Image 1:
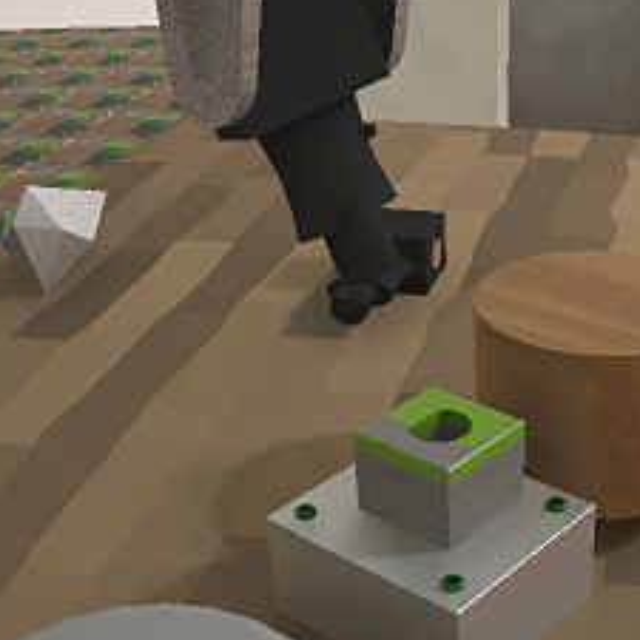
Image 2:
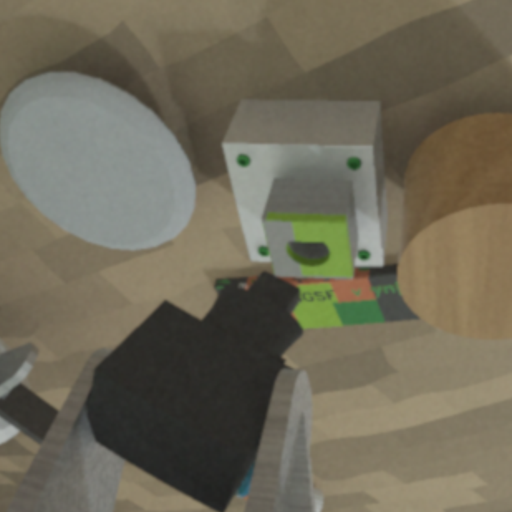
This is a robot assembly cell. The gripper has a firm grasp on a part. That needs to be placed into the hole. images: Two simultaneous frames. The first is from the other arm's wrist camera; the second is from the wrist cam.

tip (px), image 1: (371, 272)
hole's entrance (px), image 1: (439, 425)
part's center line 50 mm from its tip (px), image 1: (266, 18)
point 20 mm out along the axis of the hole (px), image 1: (437, 328)
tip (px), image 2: (279, 289)
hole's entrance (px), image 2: (307, 251)
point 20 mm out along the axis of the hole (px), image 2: (296, 306)
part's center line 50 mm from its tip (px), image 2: (177, 421)
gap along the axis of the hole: 0.027 m
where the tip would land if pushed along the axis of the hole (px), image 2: (298, 210)
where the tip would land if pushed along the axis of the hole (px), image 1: (377, 402)
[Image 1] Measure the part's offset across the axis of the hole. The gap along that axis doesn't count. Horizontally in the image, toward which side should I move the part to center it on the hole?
The right.
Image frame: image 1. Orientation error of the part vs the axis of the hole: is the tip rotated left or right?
right
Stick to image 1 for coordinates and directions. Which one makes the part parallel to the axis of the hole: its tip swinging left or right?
left
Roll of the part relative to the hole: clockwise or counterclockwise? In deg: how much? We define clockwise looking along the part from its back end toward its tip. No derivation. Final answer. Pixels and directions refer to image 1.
clockwise, 22 degrees
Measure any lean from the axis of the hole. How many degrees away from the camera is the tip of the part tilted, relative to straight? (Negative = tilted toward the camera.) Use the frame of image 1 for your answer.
-7°
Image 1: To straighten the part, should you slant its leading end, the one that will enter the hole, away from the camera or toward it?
away
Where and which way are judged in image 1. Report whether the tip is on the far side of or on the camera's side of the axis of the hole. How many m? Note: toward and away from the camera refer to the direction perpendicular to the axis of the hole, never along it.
far side, 0.010 m
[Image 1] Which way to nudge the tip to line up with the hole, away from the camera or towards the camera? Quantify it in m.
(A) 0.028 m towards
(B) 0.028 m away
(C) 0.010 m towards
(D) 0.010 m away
C
